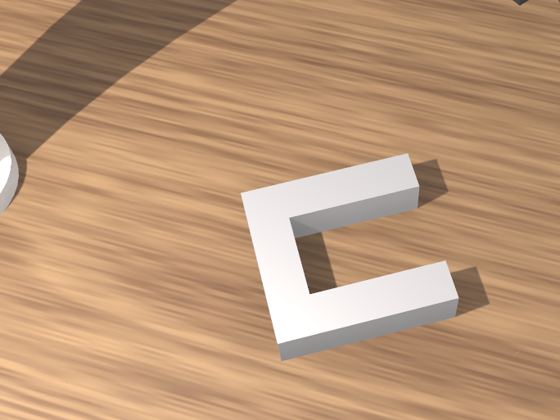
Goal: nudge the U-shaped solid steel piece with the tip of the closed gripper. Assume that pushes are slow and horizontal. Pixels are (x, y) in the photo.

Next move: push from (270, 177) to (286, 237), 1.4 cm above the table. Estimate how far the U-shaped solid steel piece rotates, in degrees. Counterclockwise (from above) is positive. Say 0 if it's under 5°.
14
